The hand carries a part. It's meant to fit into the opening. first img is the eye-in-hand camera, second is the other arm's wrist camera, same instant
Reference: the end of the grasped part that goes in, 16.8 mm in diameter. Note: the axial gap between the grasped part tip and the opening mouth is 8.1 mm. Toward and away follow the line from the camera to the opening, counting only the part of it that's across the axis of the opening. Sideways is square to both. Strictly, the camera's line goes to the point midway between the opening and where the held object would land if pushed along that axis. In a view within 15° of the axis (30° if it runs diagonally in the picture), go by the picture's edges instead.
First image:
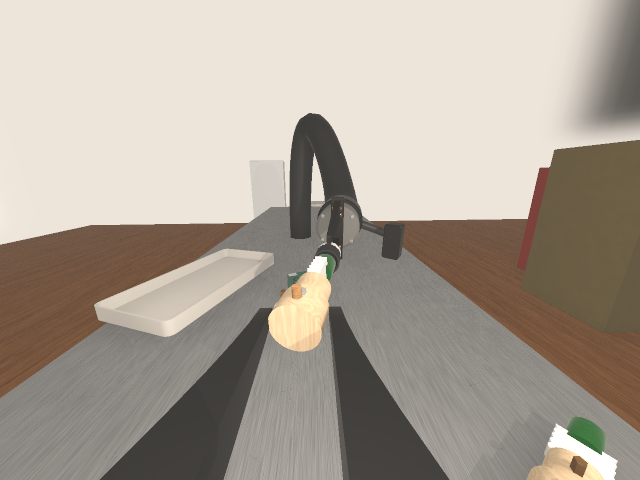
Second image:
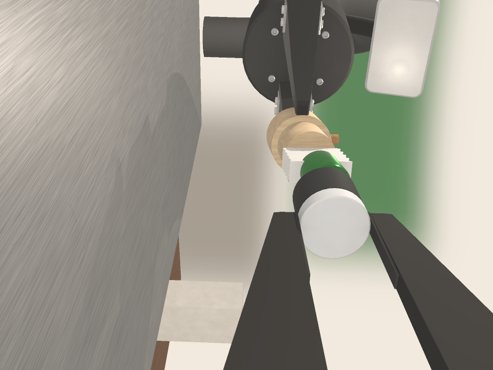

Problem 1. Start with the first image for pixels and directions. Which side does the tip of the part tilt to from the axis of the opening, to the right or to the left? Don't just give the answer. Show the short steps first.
Tip at (325, 262)
50 mm back along its center line: (309, 296)
If it were straight, that would be at (316, 292)
The difference has a component of 5.2 px to the left
At about 1.58 px/mm, that's 5.2 / 1.58 = 3.3 mm
Its tail end leans asin(3.3 / 50) = 4° that way, so its tip points to the right
=> Right
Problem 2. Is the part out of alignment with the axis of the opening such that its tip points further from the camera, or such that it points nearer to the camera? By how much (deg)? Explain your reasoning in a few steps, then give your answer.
Tip at (325, 262)
50 mm back along its center line: (309, 296)
If it were straight, that would be at (316, 292)
The difference has a component of 6.6 px further from the camera
At about 1.39 px/mm, that's 6.6 / 1.39 = 4.7 mm
Its tail end leans asin(4.7 / 50) = 5° that way, so its tip points nearer to the camera
=> Nearer, 5°
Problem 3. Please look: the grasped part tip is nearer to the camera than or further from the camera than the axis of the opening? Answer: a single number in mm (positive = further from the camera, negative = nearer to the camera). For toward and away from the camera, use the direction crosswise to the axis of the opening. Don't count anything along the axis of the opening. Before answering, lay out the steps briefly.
The first image: tip at (325, 262), opening at (326, 262)
The second image: tip at (329, 185), opening at (324, 196)
Let g be the gap along the axis, d the offset away from the first image's camera, and s the offset to the right in the first image
s ≈ -0.1 mm
In the first image it looks 0.1 mm out along the axis: 0.39 g + 0.92 d = 0.1
In the second image it looks 3.3 mm across the axis (right is positive): -1.0 d + 0.08 s = 3.3
Solving: g = 8.1 mm, d = -3.3 mm
=> -3.3
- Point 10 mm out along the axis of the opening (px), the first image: (324, 267)
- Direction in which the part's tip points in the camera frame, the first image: [0.23, -0.35, 0.91]
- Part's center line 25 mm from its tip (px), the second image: (316, 166)
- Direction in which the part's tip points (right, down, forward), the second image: [0.08, 0.32, -0.94]
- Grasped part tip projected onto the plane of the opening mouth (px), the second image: (333, 194)
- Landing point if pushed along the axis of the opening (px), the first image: (327, 259)
